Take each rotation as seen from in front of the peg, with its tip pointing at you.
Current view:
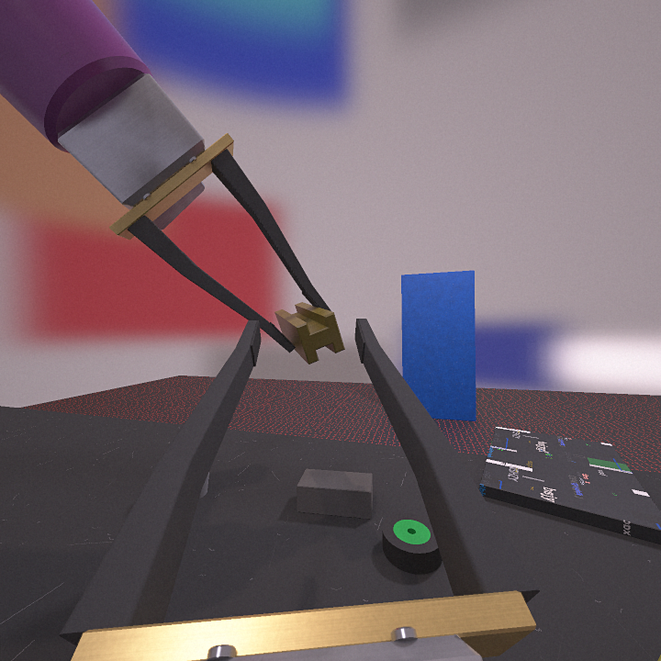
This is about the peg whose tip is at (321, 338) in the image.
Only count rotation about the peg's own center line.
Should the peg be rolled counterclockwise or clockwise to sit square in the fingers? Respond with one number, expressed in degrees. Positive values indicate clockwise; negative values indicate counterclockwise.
-24
